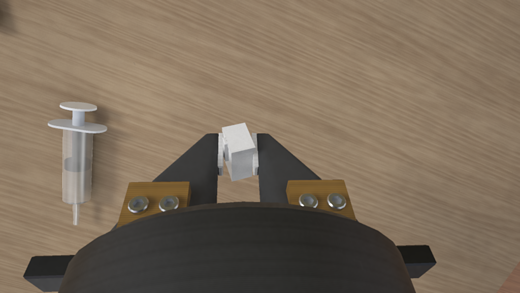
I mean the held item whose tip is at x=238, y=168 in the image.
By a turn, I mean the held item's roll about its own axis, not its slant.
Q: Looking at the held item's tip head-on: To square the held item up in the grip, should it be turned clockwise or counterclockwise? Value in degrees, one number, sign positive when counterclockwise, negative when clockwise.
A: 16
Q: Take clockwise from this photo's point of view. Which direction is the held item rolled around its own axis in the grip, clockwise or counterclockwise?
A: counterclockwise
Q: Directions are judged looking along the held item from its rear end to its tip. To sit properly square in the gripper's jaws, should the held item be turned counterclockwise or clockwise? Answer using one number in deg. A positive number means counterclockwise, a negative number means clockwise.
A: -16
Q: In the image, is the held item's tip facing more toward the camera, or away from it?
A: away
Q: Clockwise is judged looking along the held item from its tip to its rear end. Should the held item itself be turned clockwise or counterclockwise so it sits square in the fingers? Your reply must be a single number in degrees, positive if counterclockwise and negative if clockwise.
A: 16
